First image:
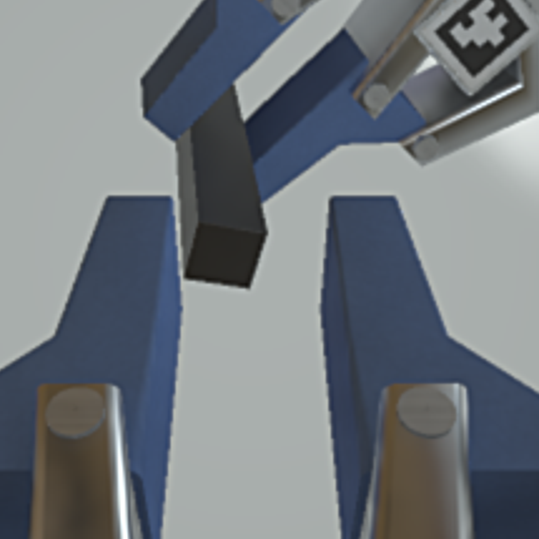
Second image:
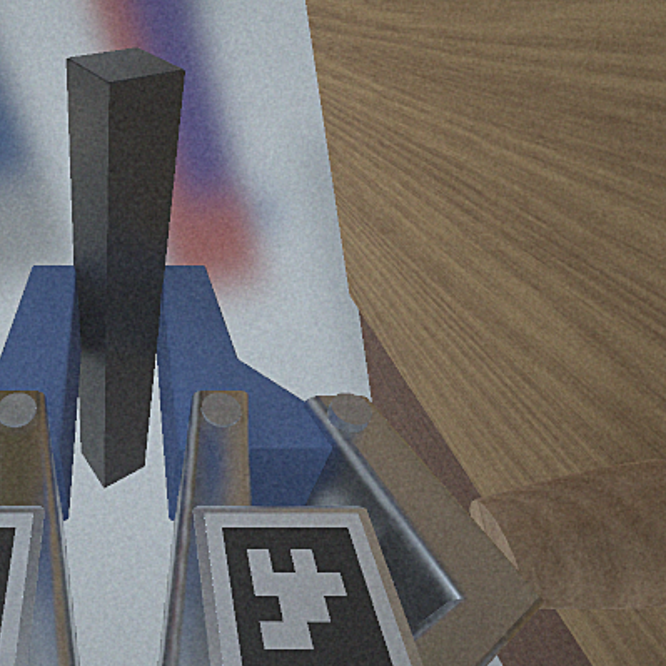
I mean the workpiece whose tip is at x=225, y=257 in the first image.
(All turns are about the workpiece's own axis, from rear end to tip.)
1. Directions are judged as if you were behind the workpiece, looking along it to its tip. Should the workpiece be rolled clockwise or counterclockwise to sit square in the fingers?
Counterclockwise
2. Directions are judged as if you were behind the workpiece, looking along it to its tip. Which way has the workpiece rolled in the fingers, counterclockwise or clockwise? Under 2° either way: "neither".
Clockwise
